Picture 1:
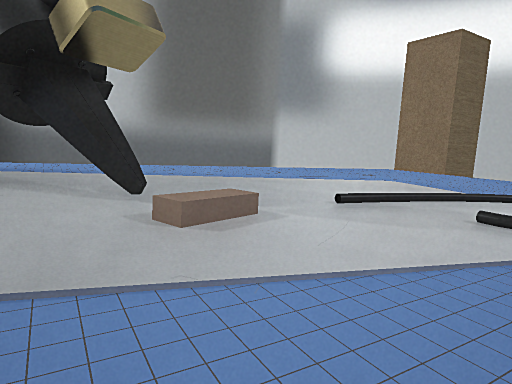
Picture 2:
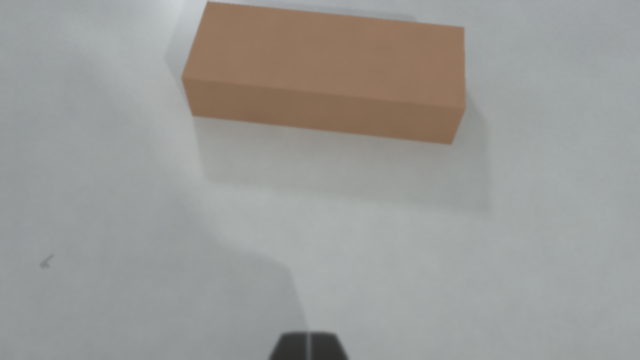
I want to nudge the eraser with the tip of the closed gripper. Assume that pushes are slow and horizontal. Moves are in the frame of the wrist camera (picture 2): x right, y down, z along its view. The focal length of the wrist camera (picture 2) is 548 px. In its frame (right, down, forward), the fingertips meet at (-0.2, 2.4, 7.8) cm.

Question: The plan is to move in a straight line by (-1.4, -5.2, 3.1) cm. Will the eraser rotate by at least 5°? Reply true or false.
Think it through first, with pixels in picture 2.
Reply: The push goes from (308, 349) to (241, 40).
In picture 2, it goes mostly up.
The center of mass is at (327, 71).
The push's line passes left of the center of mass.
Pushing up, left of the center of mass, turns it clockwise.
Answer: true
